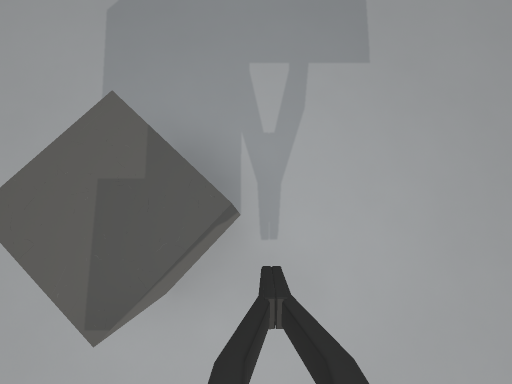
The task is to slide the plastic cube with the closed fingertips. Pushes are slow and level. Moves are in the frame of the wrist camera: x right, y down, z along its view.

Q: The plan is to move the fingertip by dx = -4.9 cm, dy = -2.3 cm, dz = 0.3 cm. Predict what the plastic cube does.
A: It slides along with almost no turn.
